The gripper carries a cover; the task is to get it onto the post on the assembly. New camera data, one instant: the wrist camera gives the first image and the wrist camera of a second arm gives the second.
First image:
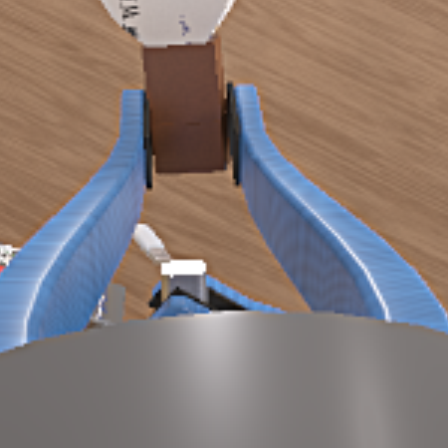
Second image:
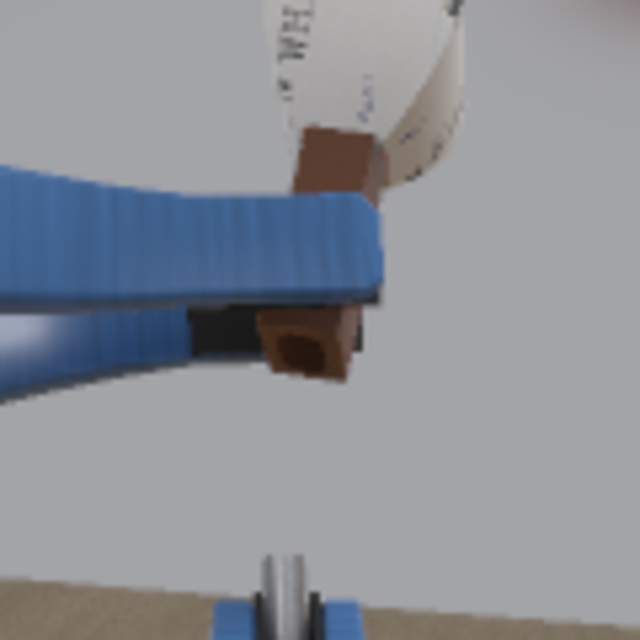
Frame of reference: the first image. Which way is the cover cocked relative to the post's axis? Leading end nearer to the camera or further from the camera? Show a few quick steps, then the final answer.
If it were straight, the cover would be seen about 58° from end-on
It's seen about 73° from end-on
Its tail end leans 73 - 58 = 15° further from the camera, so its leading end points nearer to the camera
=> Nearer

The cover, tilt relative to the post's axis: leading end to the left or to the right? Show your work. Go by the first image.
Leading end at (194, 166)
20 mm back along its center line: (183, 58)
If it were straight, that would be at (192, 67)
The difference has a component of 9.4 px to the left
At about 5.75 px/mm, that's 9.4 / 5.75 = 1.6 mm
Its tail end leans asin(1.6 / 20) = 5° that way, so its leading end points to the right
=> Right

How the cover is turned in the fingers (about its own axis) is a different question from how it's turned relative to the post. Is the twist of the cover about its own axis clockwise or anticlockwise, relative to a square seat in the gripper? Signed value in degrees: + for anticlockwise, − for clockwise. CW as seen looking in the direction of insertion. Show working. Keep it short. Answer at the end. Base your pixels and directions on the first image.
Across its leading end, its midline runs from (159, 168) to (229, 164)
Square in the fingers, that would run from (158, 170) to (230, 162)
So it's rolled about 11° clockwise
=> -11

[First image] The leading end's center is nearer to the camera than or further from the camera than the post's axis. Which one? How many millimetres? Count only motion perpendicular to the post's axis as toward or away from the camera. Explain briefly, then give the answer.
The first image: leading end at (194, 166), post at (183, 268)
The second image: leading end at (301, 354), post at (282, 561)
Let g be the gap along the axis, d the offset away from the first image's camera, and s the offset to the right in the first image
s ≈ 2.3 mm
In the first image it looks 18.4 mm out along the axis: 0.78 g + 0.62 d - 0.01 s = 18.4
In the second image it looks 3.1 mm across the axis (right is positive): 1.0 d + 0.06 s = 3.1
Solving: g = 21.3 mm, d = 3.0 mm
=> Further, 3.0 mm

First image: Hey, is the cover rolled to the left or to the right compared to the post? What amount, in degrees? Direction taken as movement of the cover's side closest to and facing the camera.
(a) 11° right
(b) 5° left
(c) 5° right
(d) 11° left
d

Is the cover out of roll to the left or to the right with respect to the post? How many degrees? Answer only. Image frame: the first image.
Left, 11°
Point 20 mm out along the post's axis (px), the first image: (181, 180)
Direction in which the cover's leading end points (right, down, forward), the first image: [0.11, 0.98, 0.18]
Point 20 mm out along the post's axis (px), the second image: (272, 371)
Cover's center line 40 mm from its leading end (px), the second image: (372, 35)
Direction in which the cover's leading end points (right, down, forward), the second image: [-0.21, 0.94, -0.28]
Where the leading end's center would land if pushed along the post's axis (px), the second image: (312, 556)
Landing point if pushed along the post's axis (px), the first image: (195, 258)

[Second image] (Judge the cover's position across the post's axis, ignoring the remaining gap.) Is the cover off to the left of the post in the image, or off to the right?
It's off to the right.

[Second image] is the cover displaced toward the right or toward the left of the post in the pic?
toward the right
